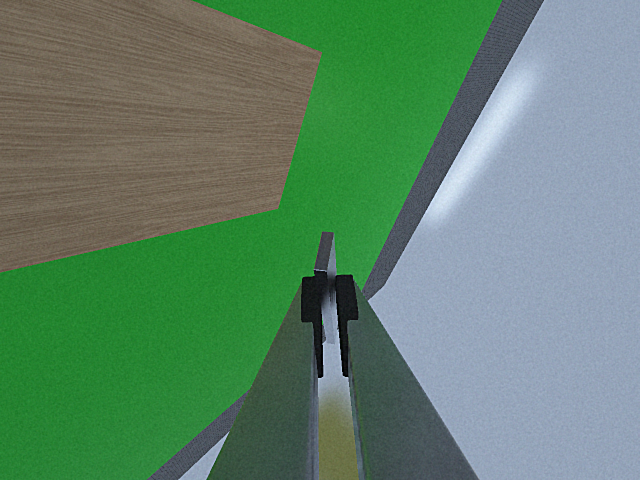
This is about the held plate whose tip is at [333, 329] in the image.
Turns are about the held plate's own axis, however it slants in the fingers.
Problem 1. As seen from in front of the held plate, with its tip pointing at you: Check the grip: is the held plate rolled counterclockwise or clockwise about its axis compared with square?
counterclockwise
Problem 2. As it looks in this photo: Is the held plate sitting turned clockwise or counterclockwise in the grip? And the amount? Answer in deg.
clockwise, 12°
